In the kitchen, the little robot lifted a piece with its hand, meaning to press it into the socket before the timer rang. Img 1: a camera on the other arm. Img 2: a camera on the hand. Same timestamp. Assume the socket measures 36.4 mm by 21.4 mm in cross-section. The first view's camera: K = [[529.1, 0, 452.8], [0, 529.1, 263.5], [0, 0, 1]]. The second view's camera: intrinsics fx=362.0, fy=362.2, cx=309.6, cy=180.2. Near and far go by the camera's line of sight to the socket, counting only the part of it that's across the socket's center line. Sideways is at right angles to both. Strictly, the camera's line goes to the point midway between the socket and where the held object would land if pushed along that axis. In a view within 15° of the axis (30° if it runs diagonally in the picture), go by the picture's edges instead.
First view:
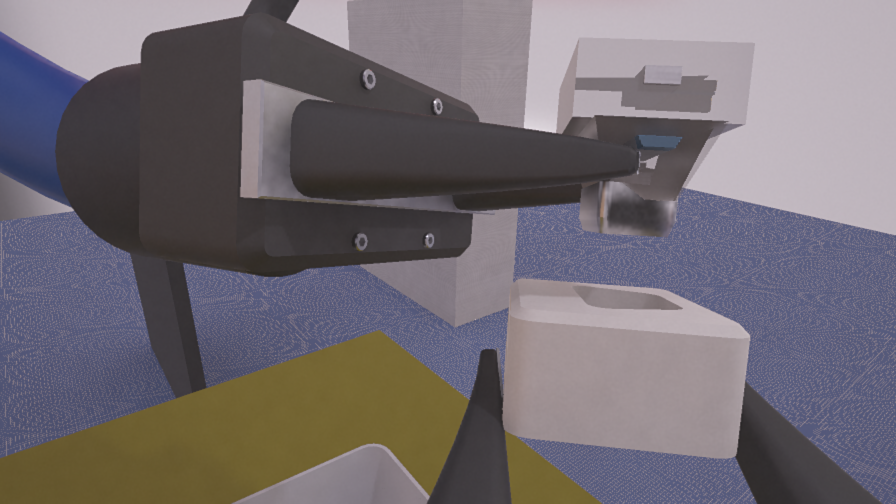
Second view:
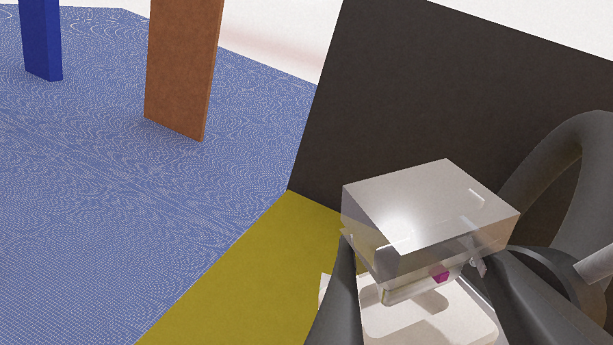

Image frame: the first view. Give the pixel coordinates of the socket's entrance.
(624, 297)
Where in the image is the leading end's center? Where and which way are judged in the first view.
(623, 233)
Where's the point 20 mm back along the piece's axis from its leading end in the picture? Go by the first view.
(632, 146)
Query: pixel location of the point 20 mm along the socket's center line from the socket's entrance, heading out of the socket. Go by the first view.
(632, 213)
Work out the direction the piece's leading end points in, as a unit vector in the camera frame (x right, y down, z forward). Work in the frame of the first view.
[-0.07, 0.99, 0.09]
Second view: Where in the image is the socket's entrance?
(397, 300)
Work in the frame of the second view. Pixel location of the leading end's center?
(407, 277)
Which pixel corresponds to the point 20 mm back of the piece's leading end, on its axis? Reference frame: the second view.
(417, 238)
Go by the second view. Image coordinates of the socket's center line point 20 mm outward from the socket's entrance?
(405, 266)
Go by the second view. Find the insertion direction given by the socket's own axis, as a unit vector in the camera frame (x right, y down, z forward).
[0.00, 0.80, 0.59]
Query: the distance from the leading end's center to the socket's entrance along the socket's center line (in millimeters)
15 mm
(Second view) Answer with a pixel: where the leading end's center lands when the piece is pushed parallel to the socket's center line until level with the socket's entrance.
(401, 303)
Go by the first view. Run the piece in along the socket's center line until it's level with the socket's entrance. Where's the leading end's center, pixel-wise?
(617, 297)
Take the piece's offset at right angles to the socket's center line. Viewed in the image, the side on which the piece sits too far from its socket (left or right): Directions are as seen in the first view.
Left
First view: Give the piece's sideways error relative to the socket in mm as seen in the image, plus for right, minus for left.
-1 mm
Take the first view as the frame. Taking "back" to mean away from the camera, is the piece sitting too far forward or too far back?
too far forward
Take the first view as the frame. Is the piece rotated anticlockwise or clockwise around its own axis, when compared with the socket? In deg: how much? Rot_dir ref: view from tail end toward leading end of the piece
0.0 degrees
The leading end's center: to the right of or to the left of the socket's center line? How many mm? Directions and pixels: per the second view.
Right, 2 mm
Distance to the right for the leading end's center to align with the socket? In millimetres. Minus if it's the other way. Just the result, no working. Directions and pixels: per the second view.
-2
